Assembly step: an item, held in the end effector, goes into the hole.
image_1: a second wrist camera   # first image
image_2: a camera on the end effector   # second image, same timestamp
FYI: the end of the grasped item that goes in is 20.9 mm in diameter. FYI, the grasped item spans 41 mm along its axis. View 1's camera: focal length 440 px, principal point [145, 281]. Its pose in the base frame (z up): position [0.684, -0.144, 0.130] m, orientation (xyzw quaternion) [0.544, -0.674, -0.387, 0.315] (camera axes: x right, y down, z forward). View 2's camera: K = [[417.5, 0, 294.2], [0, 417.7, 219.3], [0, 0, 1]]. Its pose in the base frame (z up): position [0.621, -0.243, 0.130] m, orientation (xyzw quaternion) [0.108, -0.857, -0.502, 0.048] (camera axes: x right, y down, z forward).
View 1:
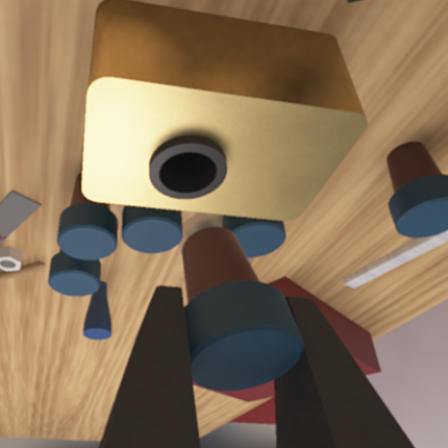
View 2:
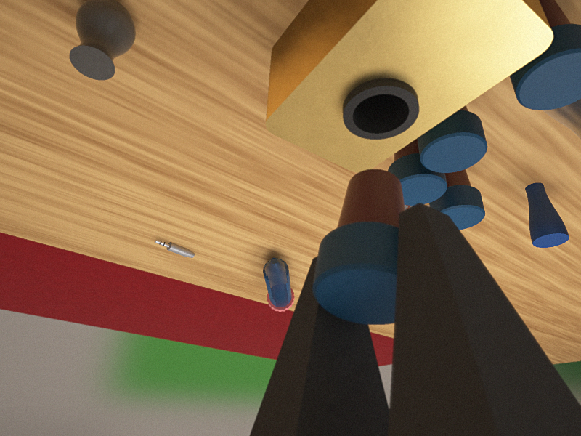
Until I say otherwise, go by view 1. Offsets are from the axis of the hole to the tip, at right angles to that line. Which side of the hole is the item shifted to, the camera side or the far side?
The camera side, 8.0 mm.
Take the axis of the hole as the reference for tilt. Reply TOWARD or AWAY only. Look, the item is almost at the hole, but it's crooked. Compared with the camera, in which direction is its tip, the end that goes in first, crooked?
AWAY
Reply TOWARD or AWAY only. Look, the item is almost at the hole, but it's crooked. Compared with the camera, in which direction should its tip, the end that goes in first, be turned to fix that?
TOWARD
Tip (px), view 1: [209, 248]
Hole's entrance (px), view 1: [187, 173]
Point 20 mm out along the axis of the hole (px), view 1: [190, 216]
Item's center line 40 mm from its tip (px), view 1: [244, 360]
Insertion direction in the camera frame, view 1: [0.00, -0.87, 0.50]
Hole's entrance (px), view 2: [380, 114]
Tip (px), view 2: [374, 188]
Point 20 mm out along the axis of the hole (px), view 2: [384, 156]
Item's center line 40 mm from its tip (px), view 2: [368, 296]
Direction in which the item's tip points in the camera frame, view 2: [0.17, -0.75, 0.64]
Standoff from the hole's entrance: 39.0 mm
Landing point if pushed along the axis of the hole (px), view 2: [367, 100]
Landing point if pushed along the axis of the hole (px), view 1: [201, 155]
